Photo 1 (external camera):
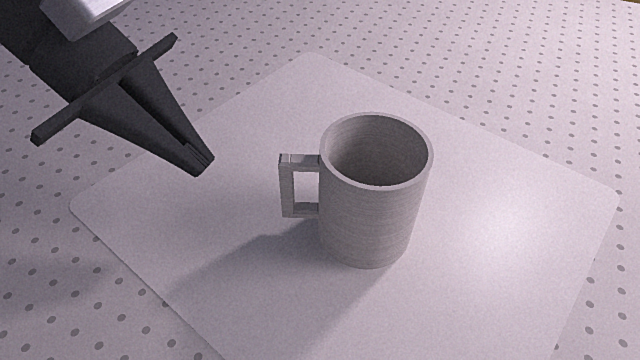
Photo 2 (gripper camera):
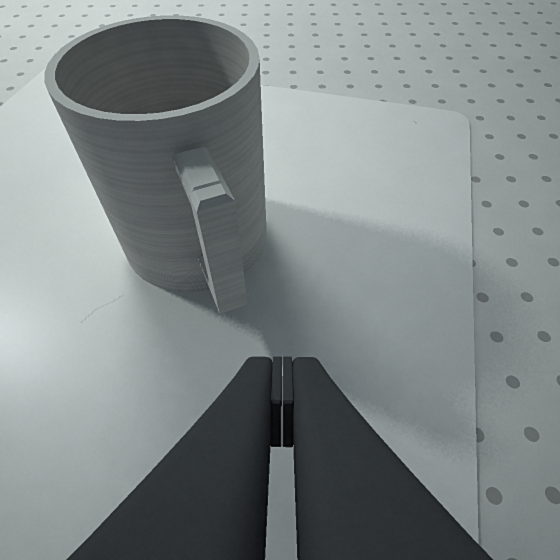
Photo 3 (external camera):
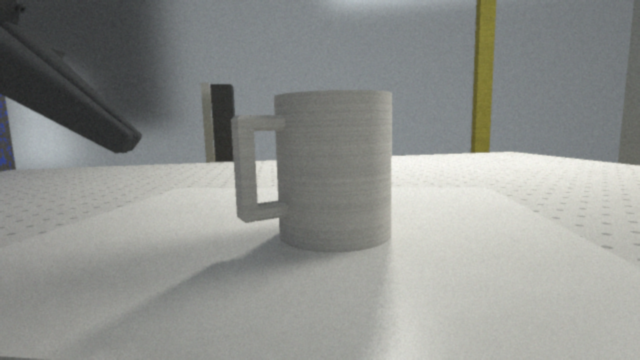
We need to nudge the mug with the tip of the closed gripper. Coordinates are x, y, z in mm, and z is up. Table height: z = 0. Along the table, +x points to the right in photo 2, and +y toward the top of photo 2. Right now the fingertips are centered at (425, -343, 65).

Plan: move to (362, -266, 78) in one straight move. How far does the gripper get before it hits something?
About 90 mm

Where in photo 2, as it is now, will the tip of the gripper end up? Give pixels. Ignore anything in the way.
(94, 142)

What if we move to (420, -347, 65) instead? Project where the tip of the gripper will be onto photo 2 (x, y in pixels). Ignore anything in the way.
(260, 389)

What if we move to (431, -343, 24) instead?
(300, 425)

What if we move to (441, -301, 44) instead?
(327, 288)

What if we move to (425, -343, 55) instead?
(282, 391)

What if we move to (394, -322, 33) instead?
(190, 356)

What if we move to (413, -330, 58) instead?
(238, 344)

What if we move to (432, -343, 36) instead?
(305, 414)

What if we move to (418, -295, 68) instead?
(260, 226)
